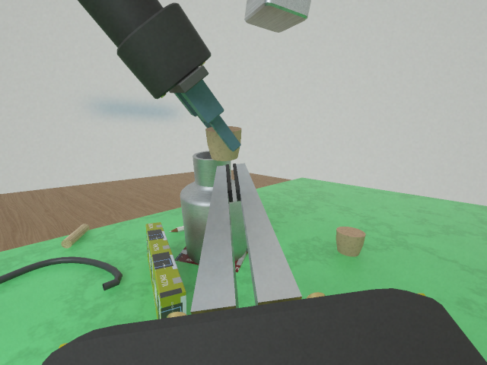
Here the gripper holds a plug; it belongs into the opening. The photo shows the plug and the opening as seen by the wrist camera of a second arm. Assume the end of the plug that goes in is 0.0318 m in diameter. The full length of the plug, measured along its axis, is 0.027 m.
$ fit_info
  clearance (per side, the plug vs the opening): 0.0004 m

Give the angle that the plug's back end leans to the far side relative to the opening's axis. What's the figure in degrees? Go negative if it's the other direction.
-1
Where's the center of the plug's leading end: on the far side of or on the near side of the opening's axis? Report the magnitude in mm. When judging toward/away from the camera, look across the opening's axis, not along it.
Hard to tell from this view: somewhere between 27 mm to the near side and 9 mm to the near side. I'd look again from closer, or from another side.
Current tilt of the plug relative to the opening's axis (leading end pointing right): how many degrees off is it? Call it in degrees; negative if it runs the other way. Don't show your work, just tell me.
0
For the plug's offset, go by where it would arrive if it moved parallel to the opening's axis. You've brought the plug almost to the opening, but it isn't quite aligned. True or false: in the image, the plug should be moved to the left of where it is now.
True
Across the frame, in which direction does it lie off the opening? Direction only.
right
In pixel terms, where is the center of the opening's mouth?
(211,154)
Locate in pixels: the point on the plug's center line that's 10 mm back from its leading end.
(224,147)
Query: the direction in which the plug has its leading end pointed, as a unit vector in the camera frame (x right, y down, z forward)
[0.00, 0.93, 0.38]
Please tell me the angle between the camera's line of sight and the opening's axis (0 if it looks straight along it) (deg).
76°
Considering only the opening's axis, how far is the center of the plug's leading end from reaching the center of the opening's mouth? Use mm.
2 mm
